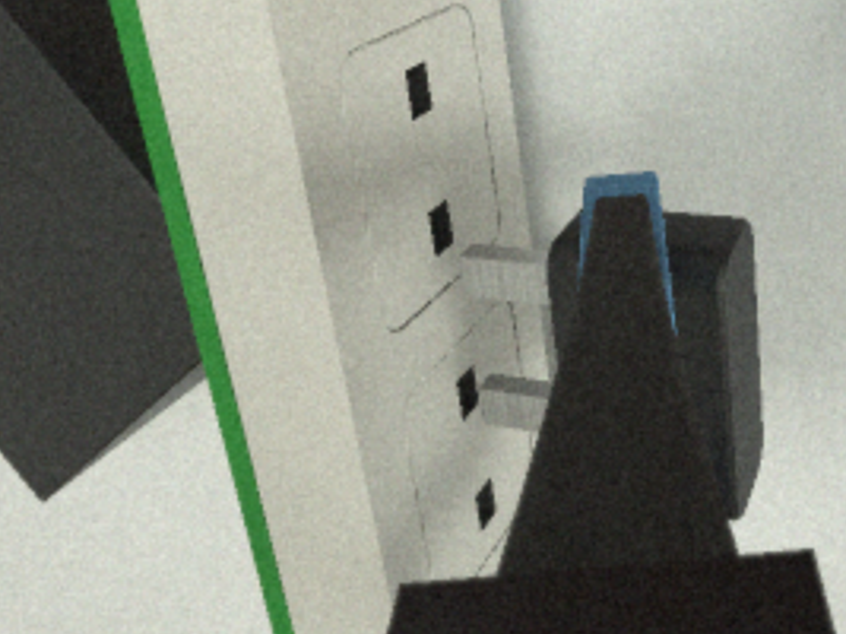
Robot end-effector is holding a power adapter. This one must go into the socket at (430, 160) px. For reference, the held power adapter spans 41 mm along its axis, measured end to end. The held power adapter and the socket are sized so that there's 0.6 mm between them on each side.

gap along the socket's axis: 6.9 mm
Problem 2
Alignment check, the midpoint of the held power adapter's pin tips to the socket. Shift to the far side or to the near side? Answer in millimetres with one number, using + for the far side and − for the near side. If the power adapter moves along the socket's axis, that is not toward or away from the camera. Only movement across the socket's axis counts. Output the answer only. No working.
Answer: -8.3
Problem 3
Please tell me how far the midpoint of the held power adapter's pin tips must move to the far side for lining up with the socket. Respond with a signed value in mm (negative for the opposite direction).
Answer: -8.3
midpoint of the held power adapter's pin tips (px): (475, 335)
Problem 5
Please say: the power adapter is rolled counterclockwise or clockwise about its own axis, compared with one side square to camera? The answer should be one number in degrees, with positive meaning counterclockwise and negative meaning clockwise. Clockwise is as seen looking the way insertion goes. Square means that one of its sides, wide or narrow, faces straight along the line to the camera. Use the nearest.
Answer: 35.3
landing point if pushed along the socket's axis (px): (436, 328)
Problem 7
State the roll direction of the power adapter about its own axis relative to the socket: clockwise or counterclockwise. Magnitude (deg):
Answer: 0.0°
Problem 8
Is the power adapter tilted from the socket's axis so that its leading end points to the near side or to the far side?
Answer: near side
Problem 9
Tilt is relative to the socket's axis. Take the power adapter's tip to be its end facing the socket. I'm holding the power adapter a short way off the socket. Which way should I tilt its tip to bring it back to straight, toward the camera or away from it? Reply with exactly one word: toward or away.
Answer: away
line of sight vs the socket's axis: 56.3°
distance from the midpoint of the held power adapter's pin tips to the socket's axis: 25.9 mm
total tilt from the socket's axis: 2.2°
